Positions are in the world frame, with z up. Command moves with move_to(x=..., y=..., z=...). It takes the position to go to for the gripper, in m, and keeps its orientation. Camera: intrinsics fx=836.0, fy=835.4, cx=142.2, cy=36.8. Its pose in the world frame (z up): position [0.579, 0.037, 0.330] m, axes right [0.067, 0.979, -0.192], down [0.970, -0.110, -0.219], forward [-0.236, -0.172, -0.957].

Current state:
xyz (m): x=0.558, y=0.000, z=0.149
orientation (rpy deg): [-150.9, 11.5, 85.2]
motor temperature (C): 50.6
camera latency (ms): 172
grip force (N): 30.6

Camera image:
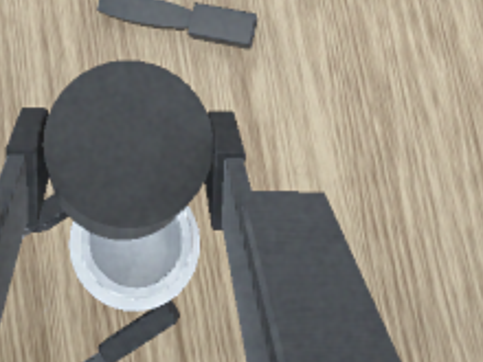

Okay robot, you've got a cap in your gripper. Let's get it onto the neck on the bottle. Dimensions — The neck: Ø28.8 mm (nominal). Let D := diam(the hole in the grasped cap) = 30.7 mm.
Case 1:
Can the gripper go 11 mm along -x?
move_to(x=0.547, y=0.000, z=0.149)
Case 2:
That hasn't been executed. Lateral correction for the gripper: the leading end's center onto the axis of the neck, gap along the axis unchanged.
move_to(x=0.573, y=0.003, z=0.149)
